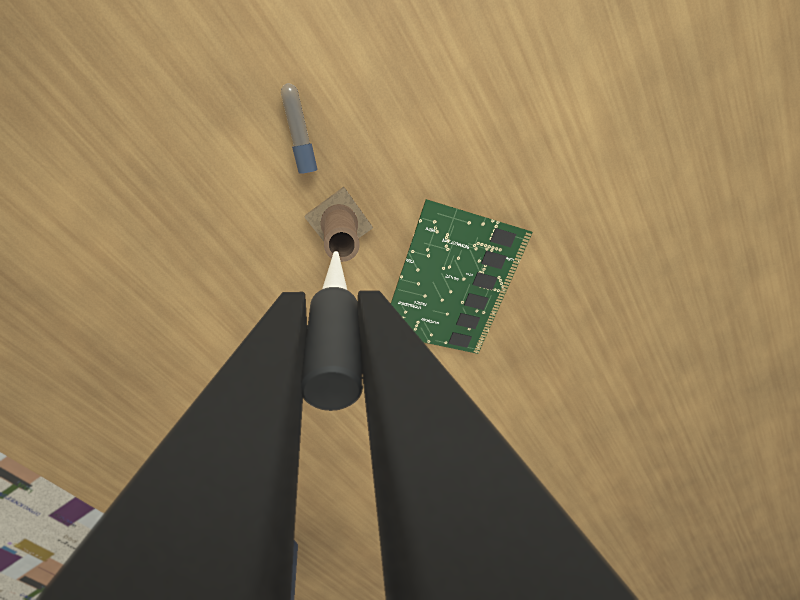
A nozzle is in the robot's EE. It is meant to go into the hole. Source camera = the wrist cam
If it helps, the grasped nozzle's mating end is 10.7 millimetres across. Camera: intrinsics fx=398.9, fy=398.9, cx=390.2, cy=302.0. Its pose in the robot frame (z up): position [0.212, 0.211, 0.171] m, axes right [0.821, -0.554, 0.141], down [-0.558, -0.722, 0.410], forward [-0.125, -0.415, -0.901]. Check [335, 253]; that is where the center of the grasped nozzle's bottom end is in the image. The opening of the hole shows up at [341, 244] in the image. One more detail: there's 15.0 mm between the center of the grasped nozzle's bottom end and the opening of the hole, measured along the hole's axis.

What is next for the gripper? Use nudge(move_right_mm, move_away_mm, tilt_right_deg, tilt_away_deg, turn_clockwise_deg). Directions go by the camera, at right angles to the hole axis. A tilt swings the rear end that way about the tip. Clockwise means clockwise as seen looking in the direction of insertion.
nudge(2.7, 0.8, 3, -9, 0)
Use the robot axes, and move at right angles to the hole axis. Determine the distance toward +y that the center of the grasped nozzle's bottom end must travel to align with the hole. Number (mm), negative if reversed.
-2.2
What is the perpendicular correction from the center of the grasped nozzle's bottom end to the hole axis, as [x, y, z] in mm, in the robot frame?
[1.9, -2.2, 0.0]
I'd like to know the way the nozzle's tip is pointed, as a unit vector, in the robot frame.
[0.12, 0.11, -0.99]
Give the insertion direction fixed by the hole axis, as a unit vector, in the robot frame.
[0.00, 0.00, -1.00]
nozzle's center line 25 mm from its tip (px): [334, 285]
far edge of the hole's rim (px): [342, 257]
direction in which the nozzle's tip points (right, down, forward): [-0.10, -0.55, 0.83]
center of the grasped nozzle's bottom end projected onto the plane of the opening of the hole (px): [335, 243]
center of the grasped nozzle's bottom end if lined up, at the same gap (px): [342, 255]
